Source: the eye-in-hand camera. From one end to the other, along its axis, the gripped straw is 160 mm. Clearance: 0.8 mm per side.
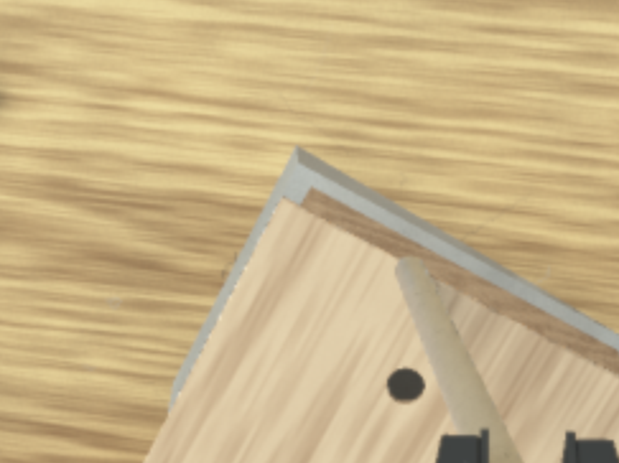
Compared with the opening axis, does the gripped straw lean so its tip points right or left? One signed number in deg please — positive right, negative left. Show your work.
Tip at (410, 271)
50 mm back along its center line: (446, 351)
If it were straight, that would be at (399, 355)
The difference has a component of 46.0 px right
At about 6.73 px/mm, that's 46.0 / 6.73 = 6.8 mm
Its rear end leans asin(6.8 / 50) = 8° that way, so its tip points left
So: -8

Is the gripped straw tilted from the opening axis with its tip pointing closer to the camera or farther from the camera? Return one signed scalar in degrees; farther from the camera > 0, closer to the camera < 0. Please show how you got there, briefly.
Tip at (410, 271)
50 mm back along its center line: (446, 351)
If it were straight, that would be at (399, 355)
The difference has a component of 8.0 px closer to the camera
At about 6.38 px/mm, that's 8.0 / 6.38 = 1.3 mm
Its rear end leans asin(1.3 / 50) = 1° that way, so its tip points farther from the camera
So: 1

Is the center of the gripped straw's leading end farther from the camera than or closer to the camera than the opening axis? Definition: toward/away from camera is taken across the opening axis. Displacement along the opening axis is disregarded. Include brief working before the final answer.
Tip at (410, 271), opening at (405, 386)
Gap along the axis ≈ 0.6 mm
Pushed straight in, it lands at (410, 270)
Its miss has a component of 115.3 px closer to the camera
Scale that way ≈ 5.03 px/mm
Offset = 115.3 / 5.03 = 22.9 mm
So: Closer
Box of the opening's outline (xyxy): [386, 368, 424, 404]
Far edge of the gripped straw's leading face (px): (408, 286)
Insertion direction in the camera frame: [-0.02, -0.29, 0.96]
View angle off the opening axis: 20 deg
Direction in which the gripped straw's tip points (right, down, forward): [-0.16, -0.28, 0.95]
